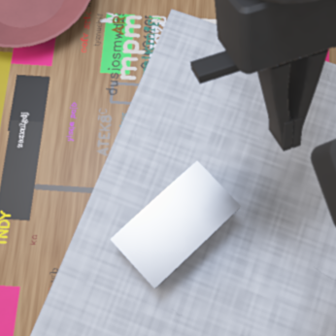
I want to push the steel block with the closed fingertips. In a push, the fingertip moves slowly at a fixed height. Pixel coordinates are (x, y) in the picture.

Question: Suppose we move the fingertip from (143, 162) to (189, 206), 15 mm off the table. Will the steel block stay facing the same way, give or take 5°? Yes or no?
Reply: No
